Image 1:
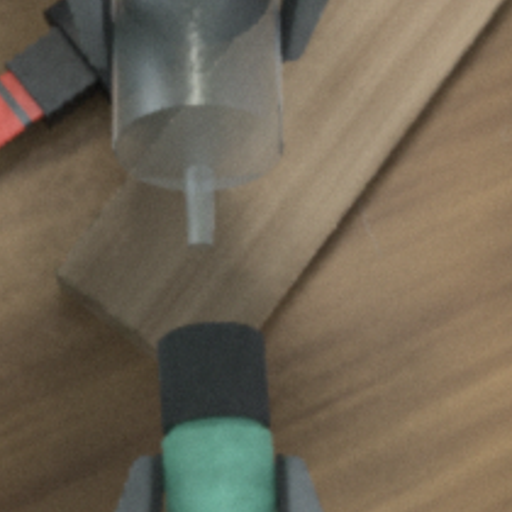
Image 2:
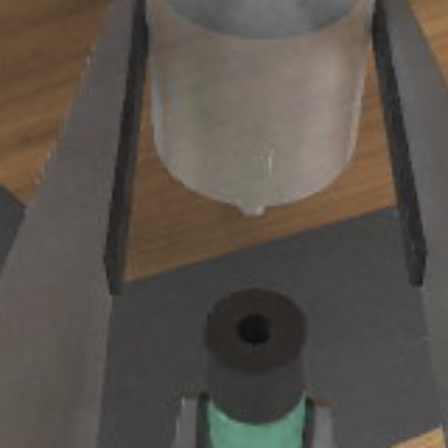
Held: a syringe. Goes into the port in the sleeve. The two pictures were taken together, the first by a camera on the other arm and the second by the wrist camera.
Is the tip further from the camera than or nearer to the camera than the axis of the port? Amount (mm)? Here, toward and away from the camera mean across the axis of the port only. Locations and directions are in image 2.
Further, 6.8 mm

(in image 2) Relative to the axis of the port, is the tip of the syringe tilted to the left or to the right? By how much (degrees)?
Left, 2.3°

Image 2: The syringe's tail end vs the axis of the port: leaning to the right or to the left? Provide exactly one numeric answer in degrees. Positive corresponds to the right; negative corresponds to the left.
2.3
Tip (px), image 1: [200, 247]
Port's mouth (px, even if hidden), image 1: [210, 339]
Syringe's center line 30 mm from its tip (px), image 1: [196, 27]
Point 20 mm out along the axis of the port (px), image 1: [200, 180]
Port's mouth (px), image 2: [255, 328]
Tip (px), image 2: [252, 205]
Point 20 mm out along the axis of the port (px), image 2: [252, 218]
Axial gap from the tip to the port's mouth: 14.6 mm
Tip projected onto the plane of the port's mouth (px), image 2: [253, 283]
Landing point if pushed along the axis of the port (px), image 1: [207, 357]

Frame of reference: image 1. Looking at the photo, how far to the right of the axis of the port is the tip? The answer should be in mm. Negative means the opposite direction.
-0.5

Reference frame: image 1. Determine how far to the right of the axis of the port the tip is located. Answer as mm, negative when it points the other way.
-0.5
